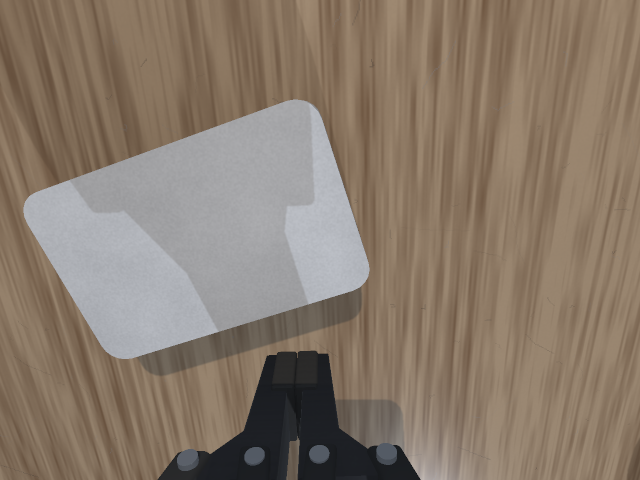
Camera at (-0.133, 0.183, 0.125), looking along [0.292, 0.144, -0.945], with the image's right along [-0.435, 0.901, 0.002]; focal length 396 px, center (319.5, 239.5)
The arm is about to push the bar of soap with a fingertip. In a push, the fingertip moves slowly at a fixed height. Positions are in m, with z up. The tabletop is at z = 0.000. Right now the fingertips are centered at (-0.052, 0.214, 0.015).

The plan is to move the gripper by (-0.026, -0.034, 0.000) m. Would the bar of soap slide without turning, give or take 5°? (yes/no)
yes

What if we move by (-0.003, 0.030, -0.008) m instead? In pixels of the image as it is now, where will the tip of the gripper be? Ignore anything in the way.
(379, 385)
